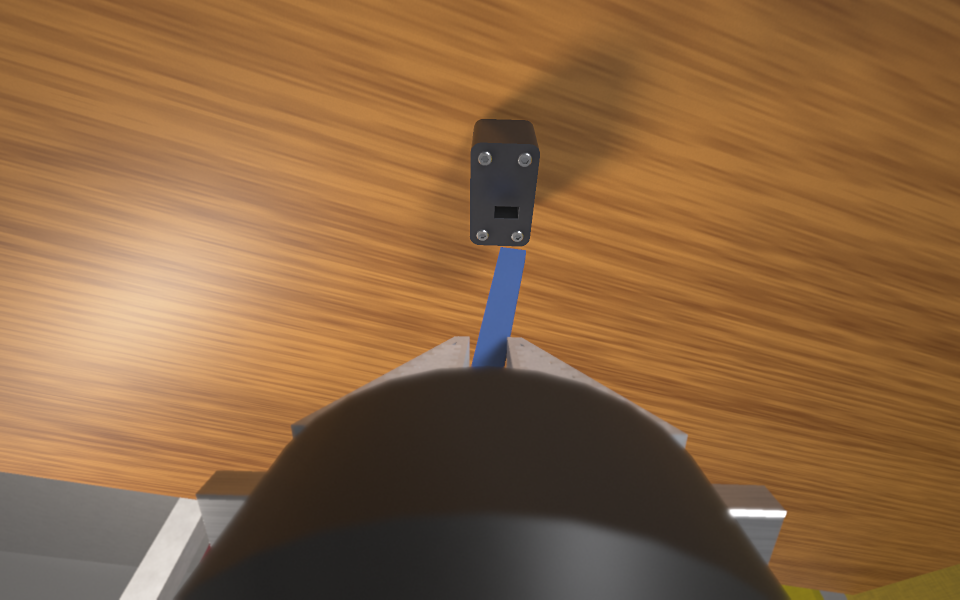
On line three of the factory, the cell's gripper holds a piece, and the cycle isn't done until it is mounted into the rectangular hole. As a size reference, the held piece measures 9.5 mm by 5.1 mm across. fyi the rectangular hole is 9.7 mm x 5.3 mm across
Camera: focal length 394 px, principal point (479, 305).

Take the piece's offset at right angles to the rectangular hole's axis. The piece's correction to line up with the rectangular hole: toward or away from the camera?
Toward
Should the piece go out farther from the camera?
No
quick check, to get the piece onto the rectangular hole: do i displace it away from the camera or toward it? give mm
toward the camera, 4.2 mm
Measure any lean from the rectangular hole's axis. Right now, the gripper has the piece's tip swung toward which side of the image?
Right
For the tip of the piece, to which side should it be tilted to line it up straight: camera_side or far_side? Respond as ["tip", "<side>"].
["tip", "far_side"]
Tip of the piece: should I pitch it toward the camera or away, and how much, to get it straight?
Away, 14.0°
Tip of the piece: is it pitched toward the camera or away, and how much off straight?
Toward, 14.0°
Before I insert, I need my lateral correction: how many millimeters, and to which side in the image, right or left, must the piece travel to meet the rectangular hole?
1.7 mm, left
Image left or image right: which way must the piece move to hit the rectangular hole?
Image left
